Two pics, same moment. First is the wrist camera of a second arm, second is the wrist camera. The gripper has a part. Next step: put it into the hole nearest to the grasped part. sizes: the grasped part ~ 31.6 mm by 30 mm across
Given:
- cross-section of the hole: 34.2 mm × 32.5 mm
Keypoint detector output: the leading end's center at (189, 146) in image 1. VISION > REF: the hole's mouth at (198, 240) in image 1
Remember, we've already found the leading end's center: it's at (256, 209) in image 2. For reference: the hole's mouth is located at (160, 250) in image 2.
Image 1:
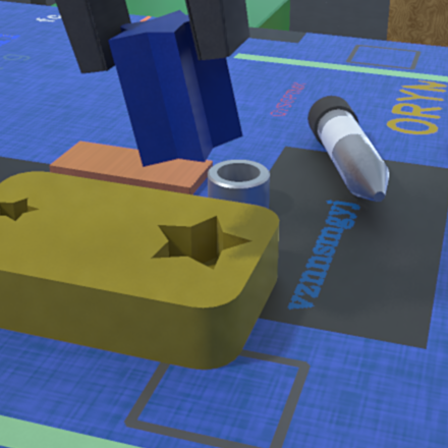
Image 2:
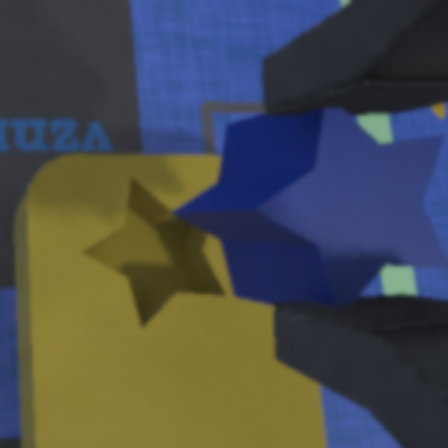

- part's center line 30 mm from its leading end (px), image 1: (166, 51)
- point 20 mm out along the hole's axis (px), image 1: (197, 187)
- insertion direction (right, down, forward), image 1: [-0.03, 0.90, 0.43]
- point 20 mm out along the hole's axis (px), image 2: (189, 232)
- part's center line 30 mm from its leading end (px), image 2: (336, 206)
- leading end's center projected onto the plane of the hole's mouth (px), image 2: (191, 247)
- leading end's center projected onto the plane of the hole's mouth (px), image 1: (191, 252)

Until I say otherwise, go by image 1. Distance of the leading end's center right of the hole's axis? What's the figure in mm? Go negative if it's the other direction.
-2

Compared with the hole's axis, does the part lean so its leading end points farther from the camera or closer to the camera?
closer

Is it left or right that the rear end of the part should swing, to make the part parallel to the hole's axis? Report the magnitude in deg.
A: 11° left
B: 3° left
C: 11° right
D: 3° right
C

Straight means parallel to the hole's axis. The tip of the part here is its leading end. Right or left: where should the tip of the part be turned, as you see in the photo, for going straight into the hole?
left

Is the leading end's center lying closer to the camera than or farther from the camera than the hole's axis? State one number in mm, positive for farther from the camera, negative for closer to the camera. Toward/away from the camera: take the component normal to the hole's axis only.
-7

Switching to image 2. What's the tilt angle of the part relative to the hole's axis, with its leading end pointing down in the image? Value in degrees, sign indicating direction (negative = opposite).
-12

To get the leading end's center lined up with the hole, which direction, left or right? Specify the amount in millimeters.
left, 7 mm

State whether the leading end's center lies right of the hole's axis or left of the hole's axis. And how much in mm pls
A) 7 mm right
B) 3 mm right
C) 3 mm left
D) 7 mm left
A
